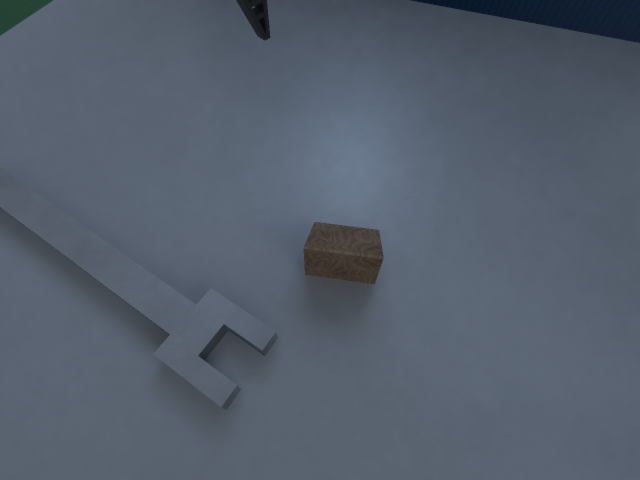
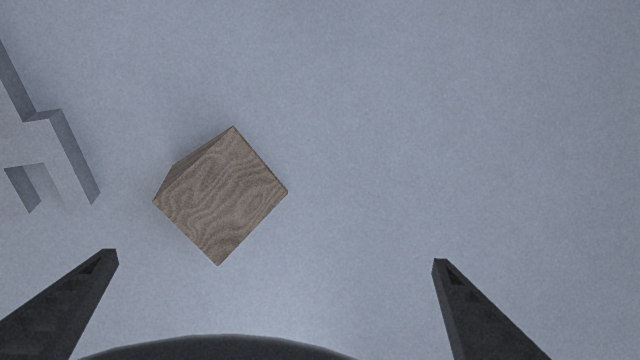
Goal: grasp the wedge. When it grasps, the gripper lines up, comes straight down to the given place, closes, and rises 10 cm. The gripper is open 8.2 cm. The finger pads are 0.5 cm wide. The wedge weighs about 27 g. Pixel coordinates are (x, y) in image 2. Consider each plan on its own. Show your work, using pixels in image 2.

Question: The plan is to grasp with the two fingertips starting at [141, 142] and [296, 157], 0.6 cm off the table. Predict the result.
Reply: Way in: clear.
The fingers overlap it by 1.6 cm from their tips.
They meet a corner or a slope.
That's too steep for friction to hold.
Answer: It slips out of the fingers as they lift.

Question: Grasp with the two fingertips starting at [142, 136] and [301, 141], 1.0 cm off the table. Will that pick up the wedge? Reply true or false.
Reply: Way in: clear.
The fingers overlap it by 0.1 cm from their tips.
They meet a corner or a slope.
That's too steep for friction to hold.
Answer: false
